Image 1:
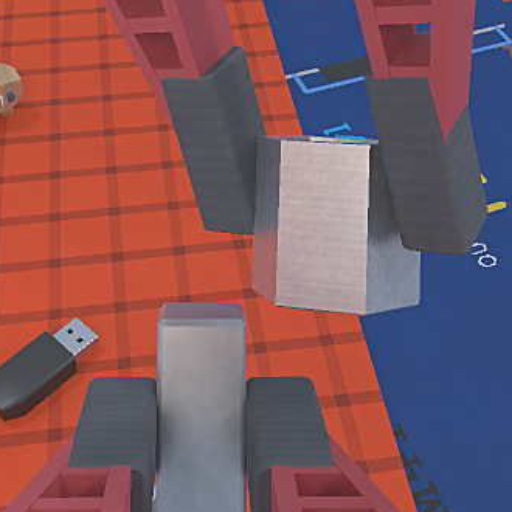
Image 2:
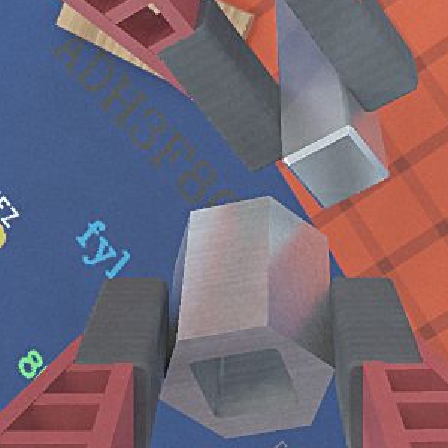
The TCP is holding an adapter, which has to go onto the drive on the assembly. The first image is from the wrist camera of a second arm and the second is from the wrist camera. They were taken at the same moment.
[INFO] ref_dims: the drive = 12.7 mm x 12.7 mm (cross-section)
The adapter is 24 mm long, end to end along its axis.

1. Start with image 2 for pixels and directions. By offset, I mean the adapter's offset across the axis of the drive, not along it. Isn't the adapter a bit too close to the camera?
No
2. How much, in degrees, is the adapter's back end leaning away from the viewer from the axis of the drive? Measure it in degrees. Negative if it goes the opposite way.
1
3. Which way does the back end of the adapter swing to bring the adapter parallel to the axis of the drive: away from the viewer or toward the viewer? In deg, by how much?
toward, 1°
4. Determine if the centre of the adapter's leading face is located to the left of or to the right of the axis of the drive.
left
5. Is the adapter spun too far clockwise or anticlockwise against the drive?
clockwise
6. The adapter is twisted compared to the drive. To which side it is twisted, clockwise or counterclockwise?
Clockwise
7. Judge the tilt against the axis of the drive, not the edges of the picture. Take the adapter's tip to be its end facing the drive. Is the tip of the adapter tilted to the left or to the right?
The tip is tilted to the right.
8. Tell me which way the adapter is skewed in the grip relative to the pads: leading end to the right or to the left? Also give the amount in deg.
right, 2°
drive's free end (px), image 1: (201, 310)
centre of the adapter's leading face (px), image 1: (333, 297)
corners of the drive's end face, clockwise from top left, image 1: (166, 302), (237, 302), (239, 318), (163, 318)
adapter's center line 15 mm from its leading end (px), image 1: (336, 198)
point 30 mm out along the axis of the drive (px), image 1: (202, 106)
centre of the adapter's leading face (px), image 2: (250, 250)
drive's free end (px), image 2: (336, 172)
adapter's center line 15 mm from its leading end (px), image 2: (247, 329)
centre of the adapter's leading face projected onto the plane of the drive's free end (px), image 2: (250, 247)
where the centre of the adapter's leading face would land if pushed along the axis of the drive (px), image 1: (333, 301)
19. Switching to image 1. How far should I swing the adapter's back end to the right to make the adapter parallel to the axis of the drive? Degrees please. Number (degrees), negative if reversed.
-2
